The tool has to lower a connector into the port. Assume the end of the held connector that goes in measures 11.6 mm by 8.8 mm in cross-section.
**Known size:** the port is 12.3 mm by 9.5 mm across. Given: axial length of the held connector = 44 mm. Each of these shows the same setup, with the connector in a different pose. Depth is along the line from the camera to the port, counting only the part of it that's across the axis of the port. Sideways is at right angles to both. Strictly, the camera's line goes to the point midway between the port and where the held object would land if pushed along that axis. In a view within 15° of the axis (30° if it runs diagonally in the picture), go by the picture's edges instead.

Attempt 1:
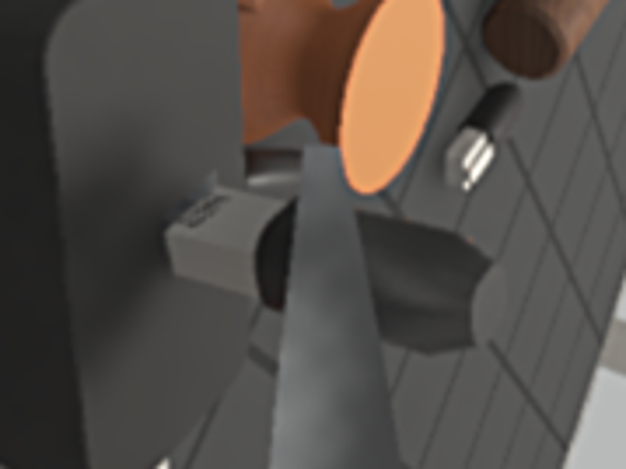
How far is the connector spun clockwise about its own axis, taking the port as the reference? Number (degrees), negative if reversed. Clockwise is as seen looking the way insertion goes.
0

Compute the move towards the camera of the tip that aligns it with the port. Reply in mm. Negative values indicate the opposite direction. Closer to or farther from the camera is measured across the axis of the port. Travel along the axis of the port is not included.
-1.4

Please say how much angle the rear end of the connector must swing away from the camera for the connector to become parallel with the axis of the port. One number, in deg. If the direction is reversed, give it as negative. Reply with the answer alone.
8
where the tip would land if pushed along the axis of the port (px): (182, 223)

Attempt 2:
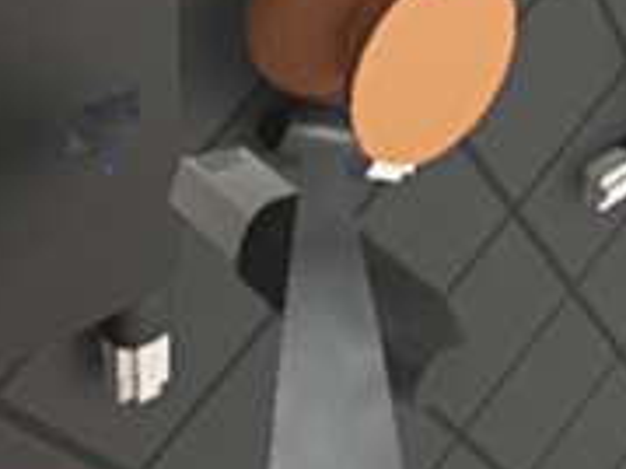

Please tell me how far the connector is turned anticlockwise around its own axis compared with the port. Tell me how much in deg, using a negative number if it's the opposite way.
-17

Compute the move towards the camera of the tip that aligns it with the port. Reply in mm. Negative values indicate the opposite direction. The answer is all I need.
1.7

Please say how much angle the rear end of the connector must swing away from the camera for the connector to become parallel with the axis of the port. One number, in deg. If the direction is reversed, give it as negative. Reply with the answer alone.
-6
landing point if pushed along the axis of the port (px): (129, 104)
